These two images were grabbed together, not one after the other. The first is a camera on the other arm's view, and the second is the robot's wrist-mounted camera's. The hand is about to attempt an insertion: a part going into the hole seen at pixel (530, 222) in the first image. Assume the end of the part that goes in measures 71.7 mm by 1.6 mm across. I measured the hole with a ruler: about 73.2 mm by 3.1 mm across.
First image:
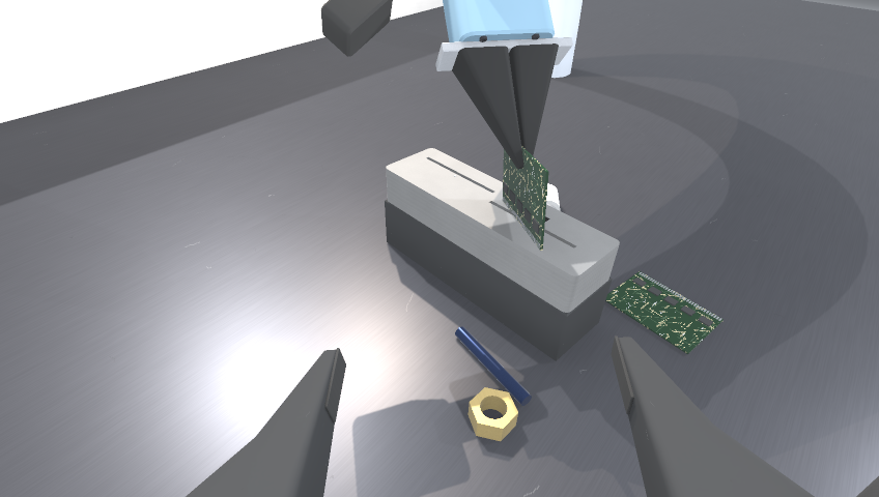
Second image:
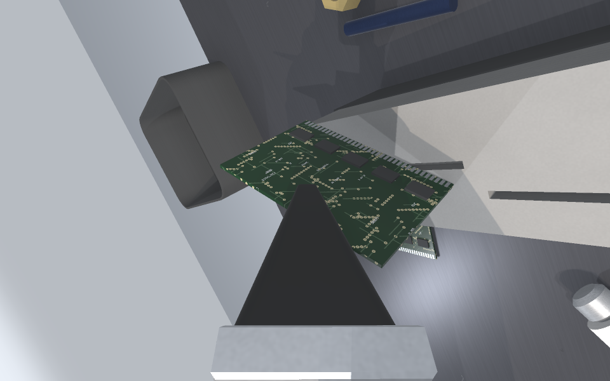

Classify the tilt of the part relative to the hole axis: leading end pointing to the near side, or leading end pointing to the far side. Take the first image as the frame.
Near side
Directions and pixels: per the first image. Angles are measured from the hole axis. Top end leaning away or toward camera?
away
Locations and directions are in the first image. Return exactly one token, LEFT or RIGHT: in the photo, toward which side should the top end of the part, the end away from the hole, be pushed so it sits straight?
RIGHT
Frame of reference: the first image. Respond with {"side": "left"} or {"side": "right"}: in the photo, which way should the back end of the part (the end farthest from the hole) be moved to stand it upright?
{"side": "right"}
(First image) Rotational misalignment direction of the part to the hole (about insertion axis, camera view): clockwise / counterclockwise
clockwise
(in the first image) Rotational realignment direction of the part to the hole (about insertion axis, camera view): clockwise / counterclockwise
counterclockwise
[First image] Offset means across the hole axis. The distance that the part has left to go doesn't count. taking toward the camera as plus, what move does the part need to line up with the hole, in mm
-8.3 mm
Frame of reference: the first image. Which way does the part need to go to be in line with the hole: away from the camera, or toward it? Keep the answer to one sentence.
It needs to go away from the camera.
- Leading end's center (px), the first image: [520, 223]
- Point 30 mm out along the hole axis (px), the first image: [536, 184]
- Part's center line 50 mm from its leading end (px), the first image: [524, 152]
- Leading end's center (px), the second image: [371, 149]
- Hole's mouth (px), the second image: [383, 168]
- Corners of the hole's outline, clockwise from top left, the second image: [329, 167], [462, 160], [464, 169], [330, 173]
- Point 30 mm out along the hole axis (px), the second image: [337, 198]
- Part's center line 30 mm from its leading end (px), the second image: [328, 180]
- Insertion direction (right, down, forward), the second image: [0.73, -0.43, 0.53]
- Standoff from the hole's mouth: 4.2 mm
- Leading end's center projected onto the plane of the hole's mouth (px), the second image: [378, 146]
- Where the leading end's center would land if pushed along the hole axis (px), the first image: [520, 228]
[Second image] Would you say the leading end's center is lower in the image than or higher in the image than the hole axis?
Higher
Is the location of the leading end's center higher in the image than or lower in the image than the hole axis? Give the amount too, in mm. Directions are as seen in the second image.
Higher, 9.5 mm
